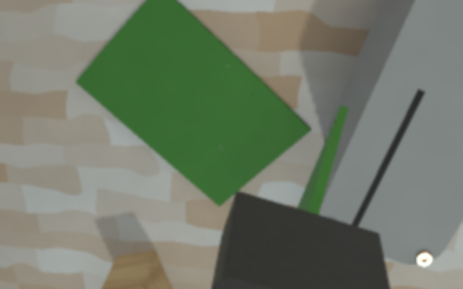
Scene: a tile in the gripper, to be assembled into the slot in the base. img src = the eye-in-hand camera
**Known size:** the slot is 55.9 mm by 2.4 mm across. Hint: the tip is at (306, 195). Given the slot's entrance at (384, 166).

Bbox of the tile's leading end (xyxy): [271, 105, 348, 271]
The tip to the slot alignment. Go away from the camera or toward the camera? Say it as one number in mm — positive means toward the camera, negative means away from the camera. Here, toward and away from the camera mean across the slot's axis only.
-8.2
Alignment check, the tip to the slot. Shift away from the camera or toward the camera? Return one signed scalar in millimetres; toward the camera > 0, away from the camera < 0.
-8.2
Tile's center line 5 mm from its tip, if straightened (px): (305, 205)
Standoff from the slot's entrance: 30.9 mm
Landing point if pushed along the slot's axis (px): (312, 142)
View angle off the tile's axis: 31°
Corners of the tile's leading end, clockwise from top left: (340, 105), (348, 108), (278, 271), (271, 269)
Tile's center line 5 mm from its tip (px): (303, 205)
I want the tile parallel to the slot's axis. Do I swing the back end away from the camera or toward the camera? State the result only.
Away
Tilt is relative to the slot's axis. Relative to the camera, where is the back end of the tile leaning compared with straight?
Toward the camera
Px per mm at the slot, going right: 3.2
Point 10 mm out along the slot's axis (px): (385, 182)
